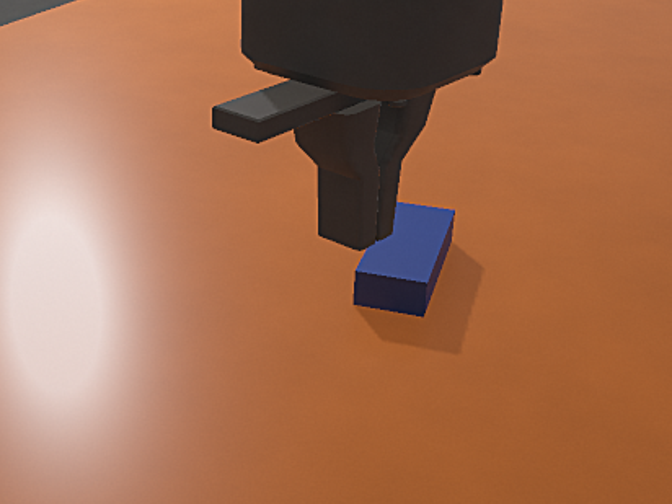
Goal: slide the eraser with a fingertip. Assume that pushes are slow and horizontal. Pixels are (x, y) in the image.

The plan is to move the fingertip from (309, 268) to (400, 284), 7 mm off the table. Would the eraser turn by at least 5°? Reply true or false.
true
